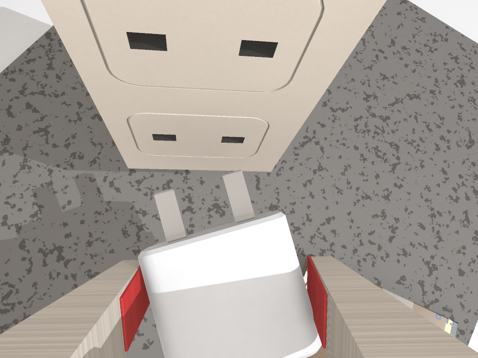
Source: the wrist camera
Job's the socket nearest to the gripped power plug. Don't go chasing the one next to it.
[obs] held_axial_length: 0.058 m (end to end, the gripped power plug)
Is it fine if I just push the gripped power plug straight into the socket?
No. Tilt the gripped power plug's rear end 16° to the left and 13° nearer to the camera, pivoting on its tip. Twist it 8° clockwise, as seen from its rear end. Move the gripped power plug 1.4 mm nearer to the camera. Then slide it straight in.

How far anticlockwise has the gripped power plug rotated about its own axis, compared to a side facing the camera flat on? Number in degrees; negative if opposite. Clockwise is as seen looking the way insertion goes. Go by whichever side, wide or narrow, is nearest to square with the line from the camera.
5
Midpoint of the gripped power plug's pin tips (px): [198, 181]
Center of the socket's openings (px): [199, 138]
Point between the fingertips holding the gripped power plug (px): [227, 278]
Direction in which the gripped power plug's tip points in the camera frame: [-0.27, -0.96, 0.04]

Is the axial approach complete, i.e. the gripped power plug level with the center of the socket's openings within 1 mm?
No
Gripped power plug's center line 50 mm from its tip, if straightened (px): [195, 355]
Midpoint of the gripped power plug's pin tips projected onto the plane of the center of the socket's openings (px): [199, 140]
